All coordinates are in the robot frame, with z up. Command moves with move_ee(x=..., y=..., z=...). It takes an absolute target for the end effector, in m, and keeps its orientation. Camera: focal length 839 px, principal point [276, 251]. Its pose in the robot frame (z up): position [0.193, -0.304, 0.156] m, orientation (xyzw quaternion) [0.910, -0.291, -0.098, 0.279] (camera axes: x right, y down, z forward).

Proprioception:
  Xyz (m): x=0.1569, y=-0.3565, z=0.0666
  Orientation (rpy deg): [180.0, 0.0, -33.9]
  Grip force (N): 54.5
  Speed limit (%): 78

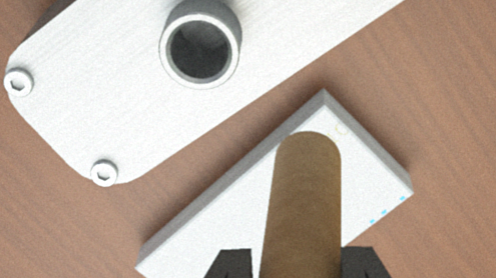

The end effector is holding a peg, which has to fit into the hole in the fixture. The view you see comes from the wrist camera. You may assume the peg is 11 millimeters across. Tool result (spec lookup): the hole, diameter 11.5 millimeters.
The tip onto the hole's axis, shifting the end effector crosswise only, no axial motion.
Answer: move_ee(x=0.1429, y=-0.3402, z=0.0666)

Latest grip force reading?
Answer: 54.5 N
